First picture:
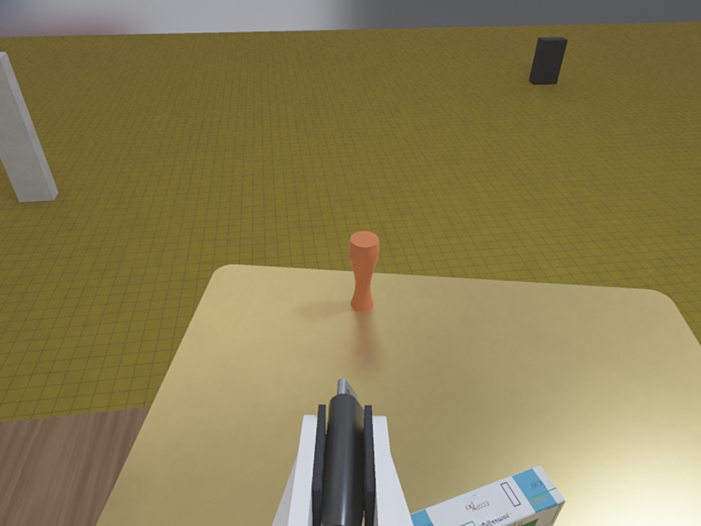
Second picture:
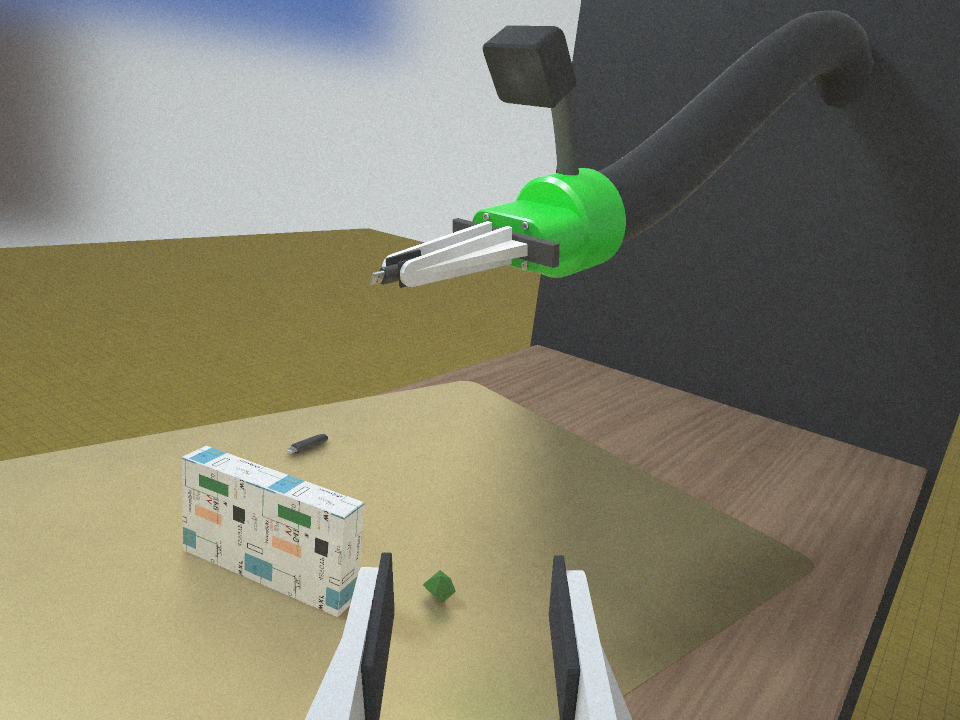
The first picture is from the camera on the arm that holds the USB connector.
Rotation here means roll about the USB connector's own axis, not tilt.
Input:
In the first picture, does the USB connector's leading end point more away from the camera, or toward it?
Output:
away
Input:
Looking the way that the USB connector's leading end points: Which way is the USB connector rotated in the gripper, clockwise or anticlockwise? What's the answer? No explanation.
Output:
anticlockwise
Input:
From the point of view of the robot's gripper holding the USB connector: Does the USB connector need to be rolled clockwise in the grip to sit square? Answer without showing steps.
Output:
yes
